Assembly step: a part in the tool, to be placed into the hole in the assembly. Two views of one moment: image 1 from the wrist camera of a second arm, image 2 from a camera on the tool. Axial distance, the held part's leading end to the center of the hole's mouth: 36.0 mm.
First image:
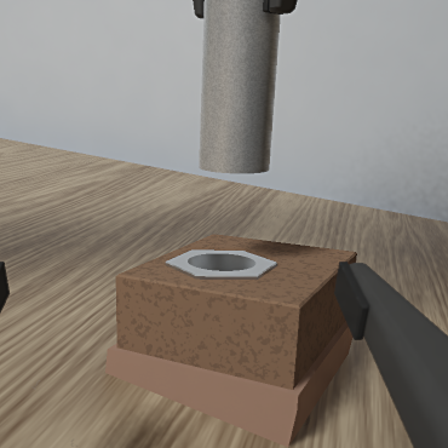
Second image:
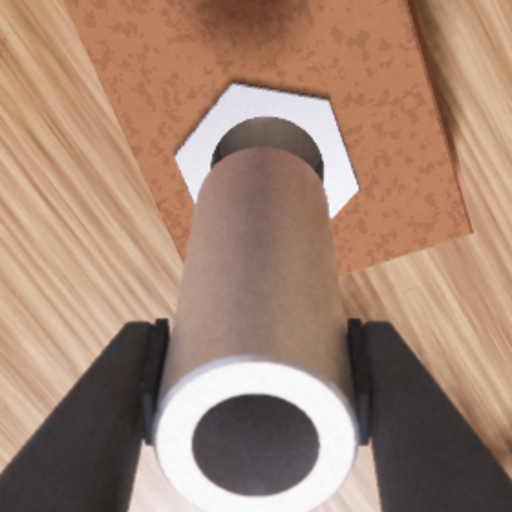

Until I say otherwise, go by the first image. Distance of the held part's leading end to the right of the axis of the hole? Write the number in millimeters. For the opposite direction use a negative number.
+3.2
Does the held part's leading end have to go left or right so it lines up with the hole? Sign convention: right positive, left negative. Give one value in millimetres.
-3.2
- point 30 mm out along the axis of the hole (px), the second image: (261, 220)
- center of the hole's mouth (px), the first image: (221, 261)
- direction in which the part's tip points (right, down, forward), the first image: [-0.02, 0.94, 0.34]
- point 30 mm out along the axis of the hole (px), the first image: (224, 185)
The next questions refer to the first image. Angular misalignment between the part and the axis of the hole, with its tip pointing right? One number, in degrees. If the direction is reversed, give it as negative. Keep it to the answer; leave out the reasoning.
0
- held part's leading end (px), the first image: (233, 168)
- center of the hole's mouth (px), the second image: (267, 173)
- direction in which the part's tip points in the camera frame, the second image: [0.00, -0.52, 0.85]
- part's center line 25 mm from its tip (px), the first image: (237, 99)
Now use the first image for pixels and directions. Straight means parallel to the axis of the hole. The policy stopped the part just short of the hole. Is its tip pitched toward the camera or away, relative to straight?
Its tip is pitched away from the camera.
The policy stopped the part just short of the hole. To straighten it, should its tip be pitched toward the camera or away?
Its tip should be pitched toward the camera.
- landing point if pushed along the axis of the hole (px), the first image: (229, 260)
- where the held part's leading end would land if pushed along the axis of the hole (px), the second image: (269, 156)
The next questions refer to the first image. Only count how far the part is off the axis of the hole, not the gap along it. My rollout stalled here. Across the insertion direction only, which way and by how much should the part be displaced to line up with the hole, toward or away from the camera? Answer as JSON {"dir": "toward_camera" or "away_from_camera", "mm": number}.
{"dir": "toward_camera", "mm": 2.7}
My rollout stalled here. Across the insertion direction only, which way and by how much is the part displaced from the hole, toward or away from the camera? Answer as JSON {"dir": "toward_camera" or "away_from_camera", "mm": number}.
{"dir": "away_from_camera", "mm": 2.7}
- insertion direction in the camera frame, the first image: [-0.02, 0.95, 0.30]
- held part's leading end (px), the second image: (262, 211)
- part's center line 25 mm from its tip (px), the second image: (260, 265)
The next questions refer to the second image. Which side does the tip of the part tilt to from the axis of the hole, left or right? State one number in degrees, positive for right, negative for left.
-2
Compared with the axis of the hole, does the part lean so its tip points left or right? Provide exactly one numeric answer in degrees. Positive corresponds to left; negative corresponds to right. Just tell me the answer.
+2
